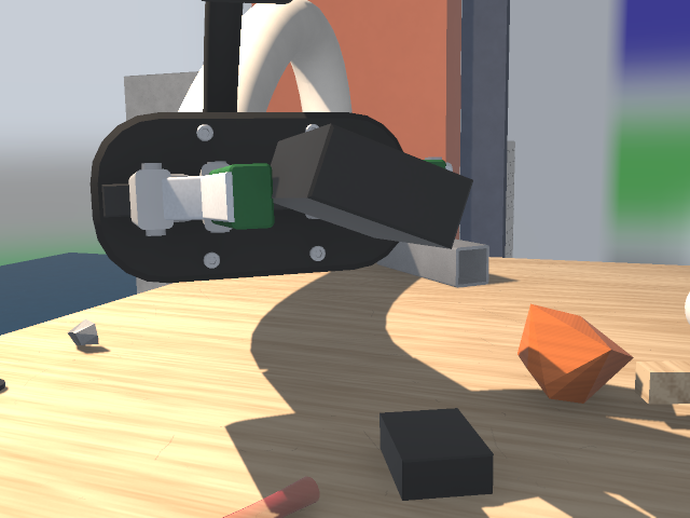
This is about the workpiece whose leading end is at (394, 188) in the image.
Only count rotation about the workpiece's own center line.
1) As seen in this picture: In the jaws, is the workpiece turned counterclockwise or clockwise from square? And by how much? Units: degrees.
21.0° clockwise
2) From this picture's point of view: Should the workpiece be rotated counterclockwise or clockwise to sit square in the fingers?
Counterclockwise
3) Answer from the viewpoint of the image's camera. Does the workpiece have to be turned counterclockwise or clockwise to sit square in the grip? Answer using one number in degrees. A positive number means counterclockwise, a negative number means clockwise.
21.0
